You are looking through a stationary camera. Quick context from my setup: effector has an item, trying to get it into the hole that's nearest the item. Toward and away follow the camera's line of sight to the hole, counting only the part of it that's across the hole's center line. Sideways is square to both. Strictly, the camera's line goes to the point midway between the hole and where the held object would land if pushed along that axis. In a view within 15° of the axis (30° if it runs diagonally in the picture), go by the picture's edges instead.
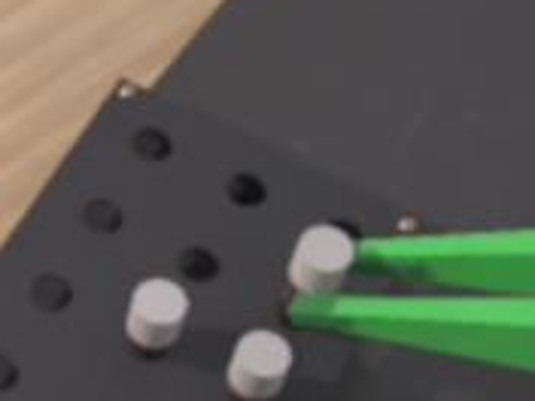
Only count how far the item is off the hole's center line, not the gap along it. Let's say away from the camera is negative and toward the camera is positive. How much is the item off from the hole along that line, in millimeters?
+3.4 mm
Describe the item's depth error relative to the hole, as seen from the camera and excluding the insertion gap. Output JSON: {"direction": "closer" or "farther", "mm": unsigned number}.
{"direction": "closer", "mm": 3.4}
